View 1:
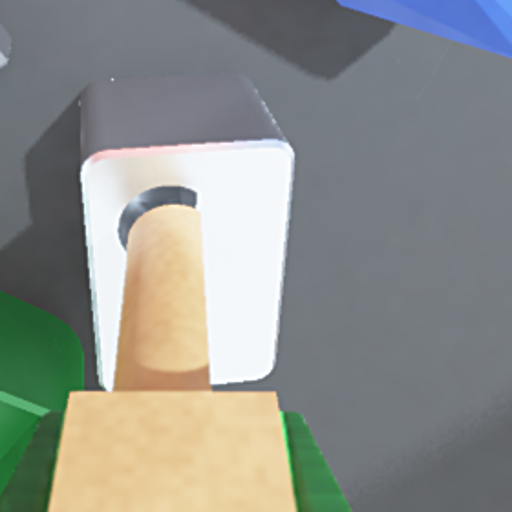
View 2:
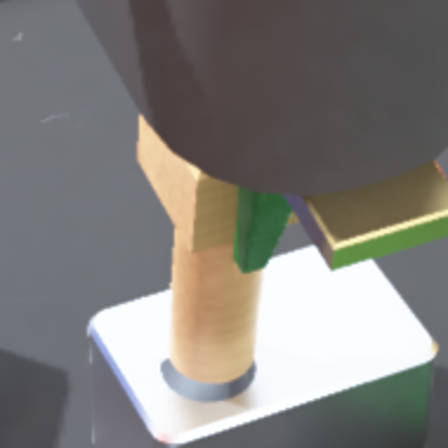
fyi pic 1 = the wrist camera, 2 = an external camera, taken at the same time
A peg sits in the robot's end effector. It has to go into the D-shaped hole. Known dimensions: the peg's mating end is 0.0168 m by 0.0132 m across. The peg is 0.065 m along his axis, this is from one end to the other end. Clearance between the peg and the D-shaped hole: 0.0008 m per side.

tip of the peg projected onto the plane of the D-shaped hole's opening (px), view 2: (211, 362)
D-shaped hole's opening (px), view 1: (166, 227)
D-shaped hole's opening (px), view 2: (208, 367)
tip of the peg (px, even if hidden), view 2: (211, 351)
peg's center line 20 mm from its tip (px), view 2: (217, 284)
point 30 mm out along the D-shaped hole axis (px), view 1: (191, 343)
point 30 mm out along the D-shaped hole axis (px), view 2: (209, 250)
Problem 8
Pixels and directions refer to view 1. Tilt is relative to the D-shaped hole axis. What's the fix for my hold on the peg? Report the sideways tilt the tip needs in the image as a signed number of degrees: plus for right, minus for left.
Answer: -7°
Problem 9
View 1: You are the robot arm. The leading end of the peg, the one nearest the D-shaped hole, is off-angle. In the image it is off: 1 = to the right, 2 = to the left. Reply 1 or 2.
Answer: 1
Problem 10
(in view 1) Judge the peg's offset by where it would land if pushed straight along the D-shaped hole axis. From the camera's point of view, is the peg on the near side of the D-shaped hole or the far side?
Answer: The far side.
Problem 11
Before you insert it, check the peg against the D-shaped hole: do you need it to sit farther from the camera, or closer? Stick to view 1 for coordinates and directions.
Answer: Closer
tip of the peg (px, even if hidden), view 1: (174, 240)
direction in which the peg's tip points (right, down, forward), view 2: [-0.06, 0.62, 0.78]
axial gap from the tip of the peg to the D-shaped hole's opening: 3.0 mm
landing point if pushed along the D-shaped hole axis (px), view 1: (172, 231)
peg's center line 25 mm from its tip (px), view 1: (173, 337)
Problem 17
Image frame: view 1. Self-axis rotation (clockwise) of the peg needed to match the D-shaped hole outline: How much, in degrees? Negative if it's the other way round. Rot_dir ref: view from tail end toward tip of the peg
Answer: -1
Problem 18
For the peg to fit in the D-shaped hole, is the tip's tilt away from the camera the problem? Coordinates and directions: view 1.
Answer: Yes
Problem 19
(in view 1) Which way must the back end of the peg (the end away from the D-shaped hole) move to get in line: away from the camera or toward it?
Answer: Away from the camera
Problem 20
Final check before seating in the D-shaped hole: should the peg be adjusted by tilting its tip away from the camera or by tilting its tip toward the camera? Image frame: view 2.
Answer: It should be adjusted by tilting its tip 7° toward the camera.
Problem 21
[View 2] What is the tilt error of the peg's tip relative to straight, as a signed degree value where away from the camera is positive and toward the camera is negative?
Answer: +7°
